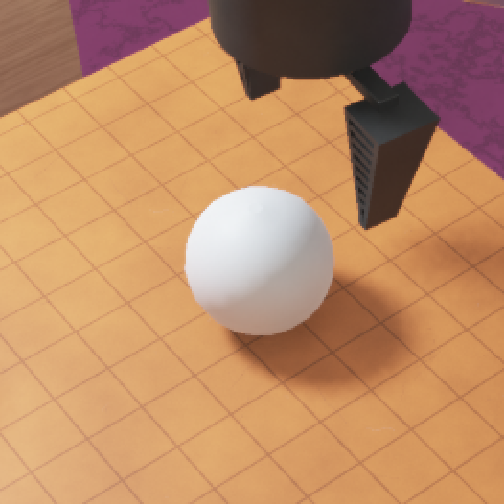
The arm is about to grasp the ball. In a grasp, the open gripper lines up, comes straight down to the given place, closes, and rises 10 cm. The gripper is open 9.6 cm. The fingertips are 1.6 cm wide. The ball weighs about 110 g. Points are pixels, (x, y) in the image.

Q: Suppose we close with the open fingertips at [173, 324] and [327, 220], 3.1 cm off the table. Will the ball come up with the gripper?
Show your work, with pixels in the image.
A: Way in: clear.
The fingers overlap it by 3.9 cm from their tips.
Width at the pads: 7.0 cm
Once gripped, the pads press on it head-on.
Weight: about 110 g
Center of mass: [260, 261], 0.2 cm horizontally from the middle of where it's gripped
The pads can hold that.
Answer: Yes.
